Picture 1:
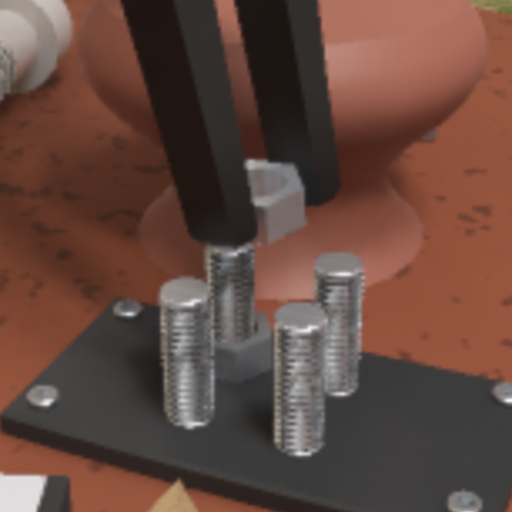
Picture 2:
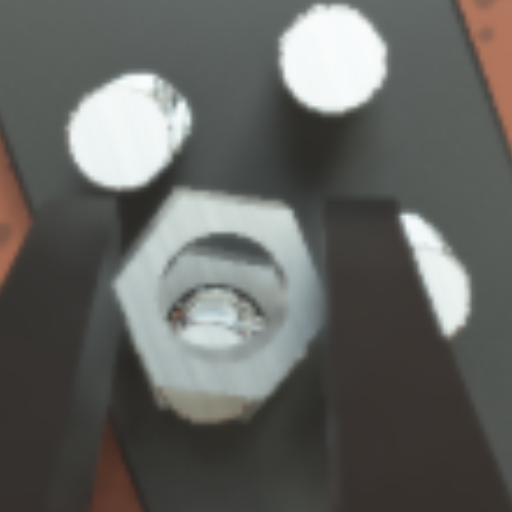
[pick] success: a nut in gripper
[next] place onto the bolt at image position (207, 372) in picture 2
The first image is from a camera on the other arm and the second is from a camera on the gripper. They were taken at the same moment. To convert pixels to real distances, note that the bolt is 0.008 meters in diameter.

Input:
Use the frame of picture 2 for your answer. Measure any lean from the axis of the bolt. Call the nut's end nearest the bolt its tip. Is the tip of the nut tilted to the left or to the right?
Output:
The tip is tilted to the left.
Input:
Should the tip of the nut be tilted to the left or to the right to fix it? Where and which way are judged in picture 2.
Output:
The tip should be tilted to the right.
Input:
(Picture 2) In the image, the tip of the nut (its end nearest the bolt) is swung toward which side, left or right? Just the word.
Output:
left
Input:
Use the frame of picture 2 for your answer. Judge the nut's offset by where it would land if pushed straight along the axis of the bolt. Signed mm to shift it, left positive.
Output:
1.0 mm
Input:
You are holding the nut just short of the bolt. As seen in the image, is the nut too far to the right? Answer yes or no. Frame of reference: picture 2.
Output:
Yes
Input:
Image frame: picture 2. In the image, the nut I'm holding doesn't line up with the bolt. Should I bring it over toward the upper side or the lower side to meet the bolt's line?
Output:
lower
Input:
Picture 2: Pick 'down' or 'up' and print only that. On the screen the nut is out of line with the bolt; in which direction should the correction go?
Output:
down
